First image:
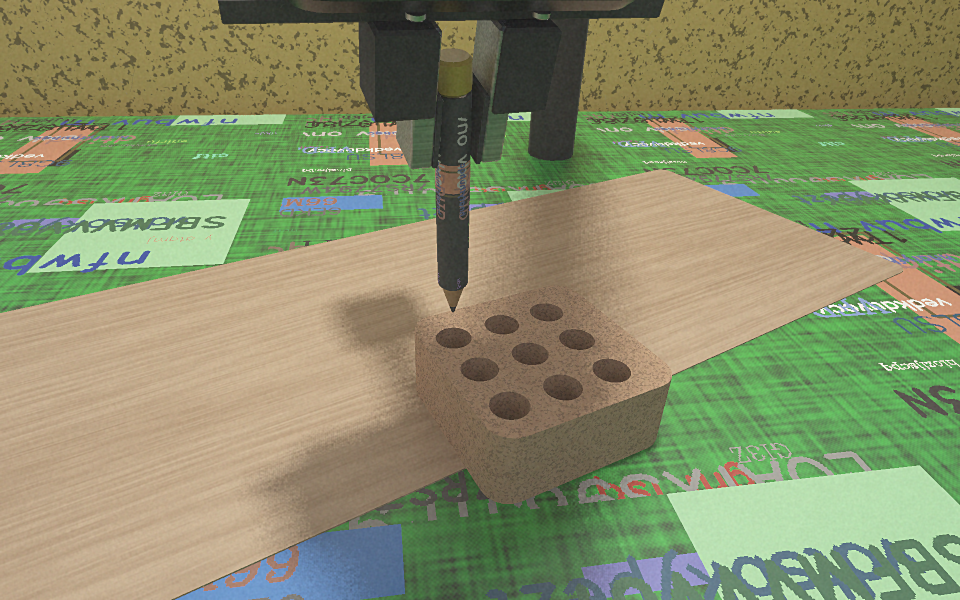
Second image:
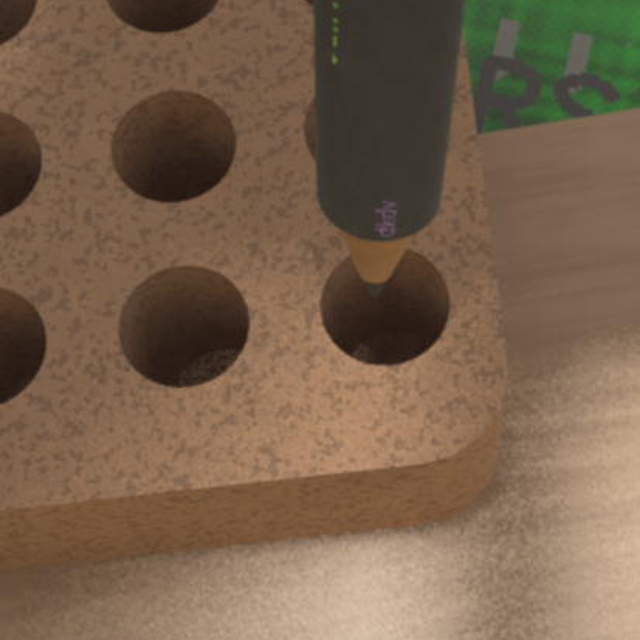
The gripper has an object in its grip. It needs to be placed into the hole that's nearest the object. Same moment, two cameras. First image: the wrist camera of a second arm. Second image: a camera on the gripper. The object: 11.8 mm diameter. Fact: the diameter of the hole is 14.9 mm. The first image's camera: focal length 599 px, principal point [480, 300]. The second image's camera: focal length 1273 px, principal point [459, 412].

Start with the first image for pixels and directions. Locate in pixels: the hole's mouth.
[453, 337]
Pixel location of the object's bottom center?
[453, 311]
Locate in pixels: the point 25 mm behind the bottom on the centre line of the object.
[452, 265]
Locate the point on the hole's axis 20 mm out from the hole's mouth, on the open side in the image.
[454, 296]
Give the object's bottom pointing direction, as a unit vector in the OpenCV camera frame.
[-0.03, 0.71, 0.70]
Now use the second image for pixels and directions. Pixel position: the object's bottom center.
[373, 292]
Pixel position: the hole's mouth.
[385, 304]
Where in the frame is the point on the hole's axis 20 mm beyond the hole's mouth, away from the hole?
[375, 230]
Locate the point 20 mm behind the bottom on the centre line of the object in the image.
[380, 170]
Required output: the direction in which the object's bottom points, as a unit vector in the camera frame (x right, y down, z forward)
[-0.09, 0.48, 0.88]
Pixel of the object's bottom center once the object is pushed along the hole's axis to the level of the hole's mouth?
[379, 328]
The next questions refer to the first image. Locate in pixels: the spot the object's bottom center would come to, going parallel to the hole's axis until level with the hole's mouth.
[452, 333]
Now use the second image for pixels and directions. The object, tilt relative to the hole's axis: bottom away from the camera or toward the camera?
Toward
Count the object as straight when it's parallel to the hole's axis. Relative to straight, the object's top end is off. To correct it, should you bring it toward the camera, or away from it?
toward
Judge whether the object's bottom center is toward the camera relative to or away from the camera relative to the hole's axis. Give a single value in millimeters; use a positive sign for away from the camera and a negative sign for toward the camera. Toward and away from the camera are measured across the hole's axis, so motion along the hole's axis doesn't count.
-2.8
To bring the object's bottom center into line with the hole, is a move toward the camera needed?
No
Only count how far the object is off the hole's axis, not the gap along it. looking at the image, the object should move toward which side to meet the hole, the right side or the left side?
the right side
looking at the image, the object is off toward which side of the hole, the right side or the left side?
the left side
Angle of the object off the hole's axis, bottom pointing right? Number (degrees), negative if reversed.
-6
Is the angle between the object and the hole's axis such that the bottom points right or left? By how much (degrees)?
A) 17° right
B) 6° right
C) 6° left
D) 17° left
C
